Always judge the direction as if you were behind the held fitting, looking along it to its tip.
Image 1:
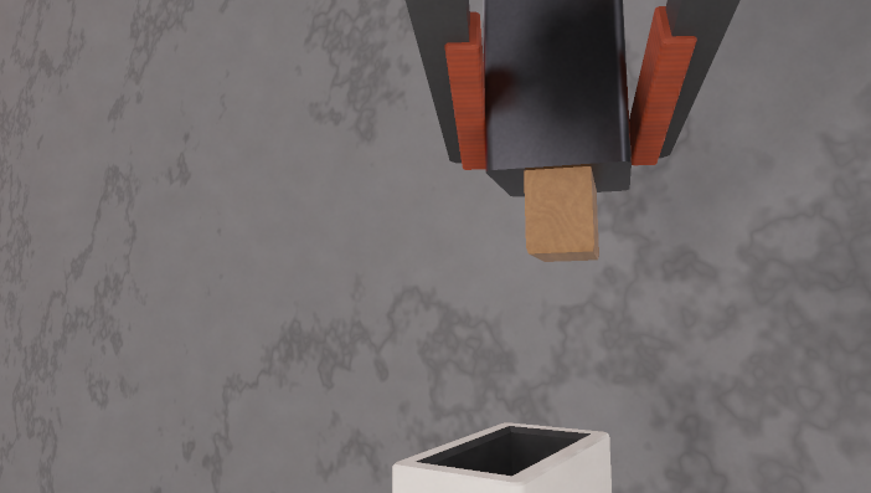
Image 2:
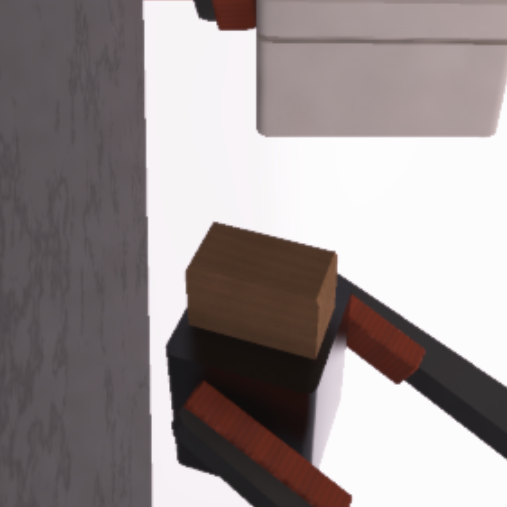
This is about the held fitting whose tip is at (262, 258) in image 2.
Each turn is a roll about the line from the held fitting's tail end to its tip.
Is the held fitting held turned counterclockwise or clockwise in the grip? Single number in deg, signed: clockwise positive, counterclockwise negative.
10
